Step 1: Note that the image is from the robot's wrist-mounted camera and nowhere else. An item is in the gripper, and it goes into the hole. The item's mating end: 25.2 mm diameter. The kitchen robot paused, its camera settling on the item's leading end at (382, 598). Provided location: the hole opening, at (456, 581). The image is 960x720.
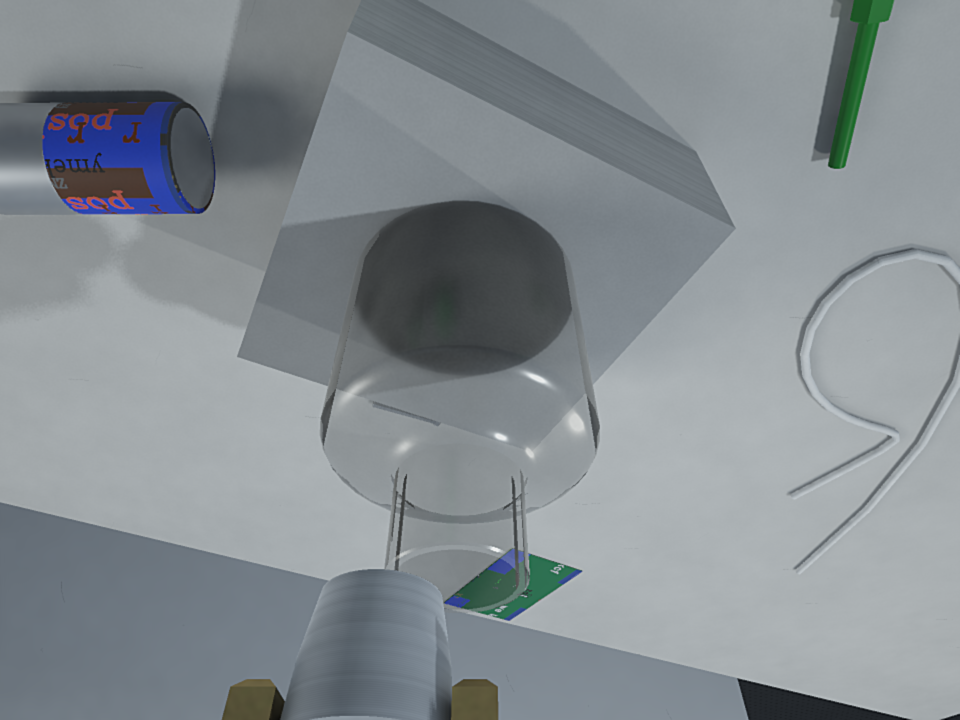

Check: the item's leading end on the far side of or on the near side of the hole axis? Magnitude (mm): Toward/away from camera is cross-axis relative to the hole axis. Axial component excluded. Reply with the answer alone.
Near side, 14.3 mm

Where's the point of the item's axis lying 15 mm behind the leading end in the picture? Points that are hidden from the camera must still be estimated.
(372, 688)

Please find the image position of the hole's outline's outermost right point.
(518, 584)

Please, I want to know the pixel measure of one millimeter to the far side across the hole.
2.3

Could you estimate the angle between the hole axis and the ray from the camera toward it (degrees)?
63°

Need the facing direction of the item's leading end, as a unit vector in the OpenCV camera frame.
[0.00, -0.70, 0.72]

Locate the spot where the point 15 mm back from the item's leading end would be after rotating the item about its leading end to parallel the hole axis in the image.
(372, 688)

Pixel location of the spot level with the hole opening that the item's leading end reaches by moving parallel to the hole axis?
(388, 542)
